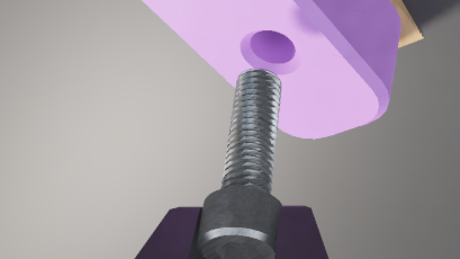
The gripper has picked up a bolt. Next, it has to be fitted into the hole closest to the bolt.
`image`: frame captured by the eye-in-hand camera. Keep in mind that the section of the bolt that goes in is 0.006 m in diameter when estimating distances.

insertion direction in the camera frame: [0.12, -0.80, 0.59]
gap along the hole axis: 7 mm
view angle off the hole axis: 47 deg
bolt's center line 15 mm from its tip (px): (248, 176)
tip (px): (259, 82)
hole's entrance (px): (271, 53)
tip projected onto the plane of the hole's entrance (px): (270, 44)
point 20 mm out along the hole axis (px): (236, 168)
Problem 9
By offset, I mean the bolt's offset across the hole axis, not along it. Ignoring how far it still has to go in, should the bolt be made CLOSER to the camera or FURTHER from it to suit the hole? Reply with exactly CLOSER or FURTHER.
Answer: FURTHER
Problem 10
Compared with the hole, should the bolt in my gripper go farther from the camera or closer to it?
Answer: It should go farther from the camera.
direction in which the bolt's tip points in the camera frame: [-0.01, -0.82, 0.57]
